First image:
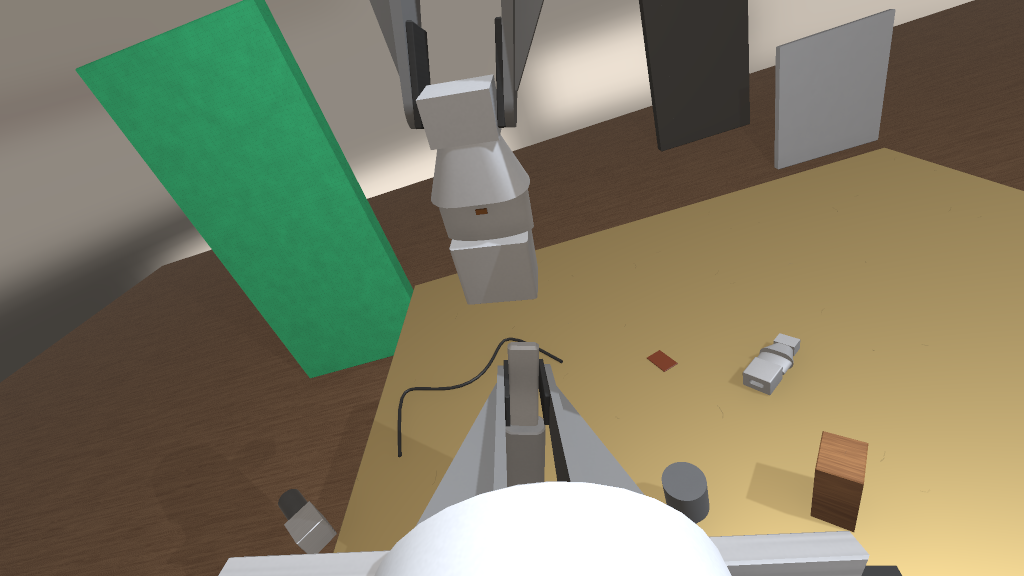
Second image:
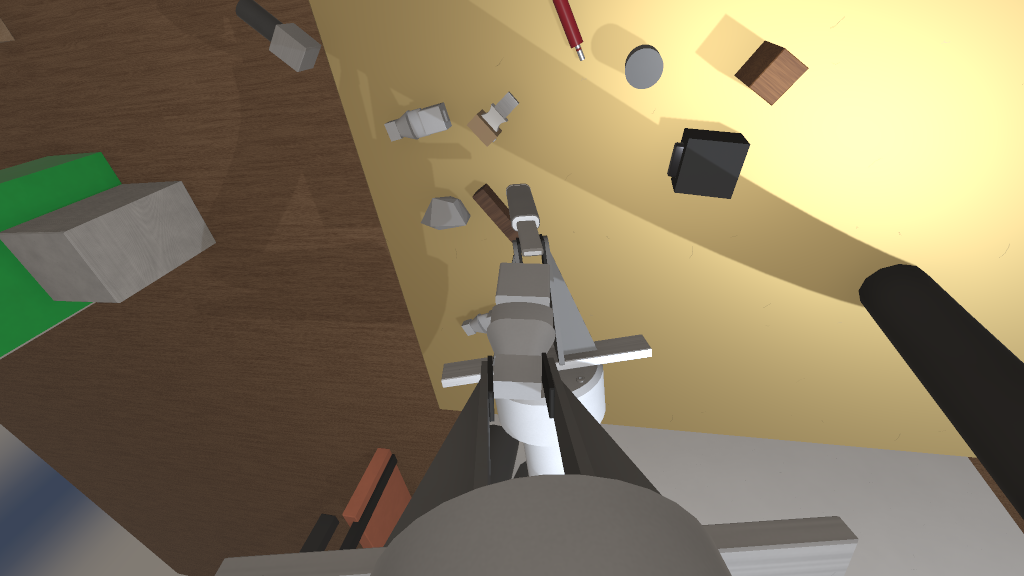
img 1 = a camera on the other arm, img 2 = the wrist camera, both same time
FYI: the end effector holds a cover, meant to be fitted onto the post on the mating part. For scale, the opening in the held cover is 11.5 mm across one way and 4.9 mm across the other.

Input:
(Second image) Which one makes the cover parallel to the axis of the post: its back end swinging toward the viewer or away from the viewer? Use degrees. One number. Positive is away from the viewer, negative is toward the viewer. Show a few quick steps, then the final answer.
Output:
If it were straight, the cover would be seen about 30° from end-on
It's seen about 41° from end-on
Its back end leans 41 - 30 = 11° away from the viewer, so its leading end points toward the viewer
Answer: -11
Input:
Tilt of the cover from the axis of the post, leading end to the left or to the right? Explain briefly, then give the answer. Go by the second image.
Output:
Leading end at (524, 276)
50 mm back along its center line: (518, 366)
If it were straight, that would be at (537, 346)
The difference has a component of 23.3 px to the left
At about 2.78 px/mm, that's 23.3 / 2.78 = 8.4 mm
Its back end leans asin(8.4 / 50) = 10° that way, so its leading end points to the right
Answer: Right
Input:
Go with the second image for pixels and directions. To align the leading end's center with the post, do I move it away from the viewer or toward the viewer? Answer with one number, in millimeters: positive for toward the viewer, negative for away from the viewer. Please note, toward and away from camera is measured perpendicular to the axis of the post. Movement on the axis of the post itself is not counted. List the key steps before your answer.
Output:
The second image: leading end at (524, 276), post at (532, 253)
The first image: leading end at (503, 286), post at (523, 343)
Let g be the gap along the axis, d the offset away from the second image's camera, and s the offset to the right in the second image
s ≈ -5.9 mm
In the second image it looks 9.1 mm out along the axis: 0.46 g + 0.89 d + 0.03 s = 9.1
In the first image it looks 18.4 mm out along the axis: 0.8 g - 0.6 d + 0.08 s = 18.4
Solving: g = 22.6 mm, d = -1.3 mm
Answer: -1.3
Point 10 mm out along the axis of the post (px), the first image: (523, 319)
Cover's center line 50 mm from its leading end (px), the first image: (466, 132)
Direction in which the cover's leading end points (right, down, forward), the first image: [0.17, 0.75, 0.64]
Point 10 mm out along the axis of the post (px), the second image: (535, 262)
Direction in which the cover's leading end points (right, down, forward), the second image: [0.07, -0.68, 0.73]
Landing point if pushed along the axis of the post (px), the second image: (520, 253)
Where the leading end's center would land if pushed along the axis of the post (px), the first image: (505, 343)
